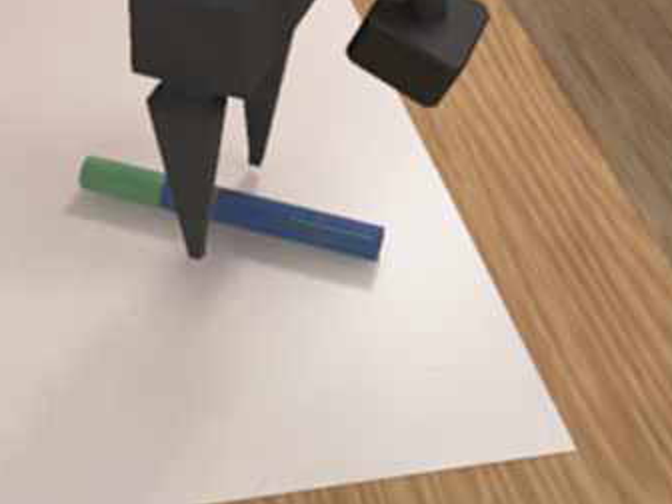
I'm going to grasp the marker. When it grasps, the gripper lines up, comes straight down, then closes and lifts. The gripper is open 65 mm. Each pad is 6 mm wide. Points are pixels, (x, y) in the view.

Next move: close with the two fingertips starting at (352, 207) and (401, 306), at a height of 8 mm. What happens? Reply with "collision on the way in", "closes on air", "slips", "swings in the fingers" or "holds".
slips
